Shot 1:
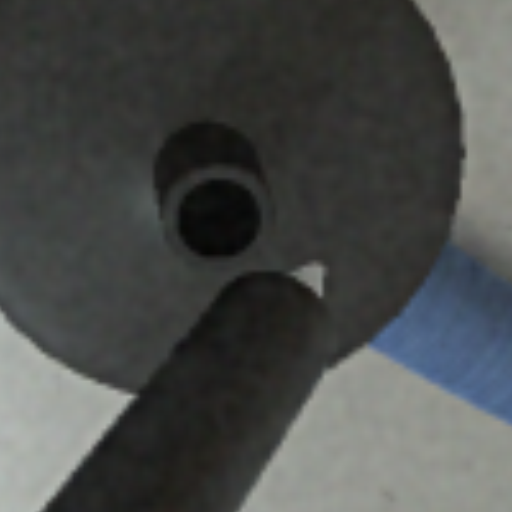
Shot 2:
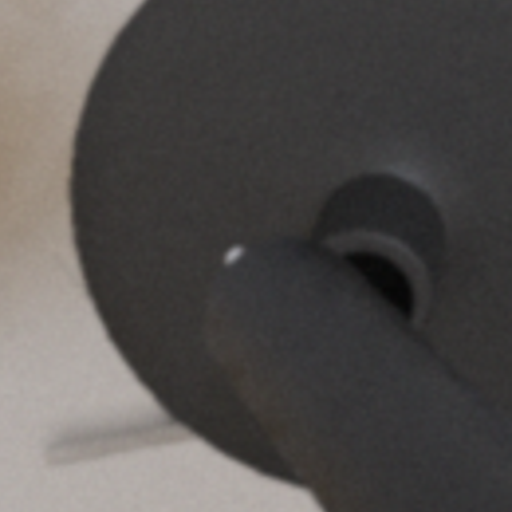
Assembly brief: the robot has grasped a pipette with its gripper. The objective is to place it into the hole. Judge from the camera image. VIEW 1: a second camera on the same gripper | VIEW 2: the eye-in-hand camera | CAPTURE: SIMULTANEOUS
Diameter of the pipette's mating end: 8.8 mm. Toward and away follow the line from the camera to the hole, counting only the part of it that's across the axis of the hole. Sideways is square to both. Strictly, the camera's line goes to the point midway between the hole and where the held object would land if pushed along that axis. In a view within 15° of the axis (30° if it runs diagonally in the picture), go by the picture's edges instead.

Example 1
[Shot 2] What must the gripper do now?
Tilt the pipette's rear end 18° left and 11° away from the camera, pivoting on its tip. Move the pipette 12 mm right and 1 mm away from the camera. Then guide it straight in.

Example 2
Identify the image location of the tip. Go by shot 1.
(315, 270)

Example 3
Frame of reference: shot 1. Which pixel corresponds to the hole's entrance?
(218, 219)

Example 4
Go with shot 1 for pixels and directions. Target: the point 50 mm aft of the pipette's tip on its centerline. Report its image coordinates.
(171, 472)

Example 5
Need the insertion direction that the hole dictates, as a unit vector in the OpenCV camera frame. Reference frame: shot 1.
[0.01, -0.30, 0.96]

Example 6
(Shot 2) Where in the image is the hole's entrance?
(363, 299)

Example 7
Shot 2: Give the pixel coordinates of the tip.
(237, 258)

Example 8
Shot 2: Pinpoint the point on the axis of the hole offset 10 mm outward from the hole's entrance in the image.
(352, 340)

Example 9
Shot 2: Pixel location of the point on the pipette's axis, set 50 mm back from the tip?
(400, 451)

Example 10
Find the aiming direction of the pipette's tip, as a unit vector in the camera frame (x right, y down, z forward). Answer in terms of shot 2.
[-0.37, -0.34, 0.87]

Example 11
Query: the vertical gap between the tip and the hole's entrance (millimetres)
2 mm

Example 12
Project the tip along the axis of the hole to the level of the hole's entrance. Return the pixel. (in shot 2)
(241, 249)

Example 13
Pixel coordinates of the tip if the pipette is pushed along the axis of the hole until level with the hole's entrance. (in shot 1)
(313, 263)

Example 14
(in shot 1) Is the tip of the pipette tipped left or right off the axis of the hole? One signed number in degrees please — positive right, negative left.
21

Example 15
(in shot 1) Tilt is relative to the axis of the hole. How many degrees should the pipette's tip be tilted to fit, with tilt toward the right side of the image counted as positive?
-21°
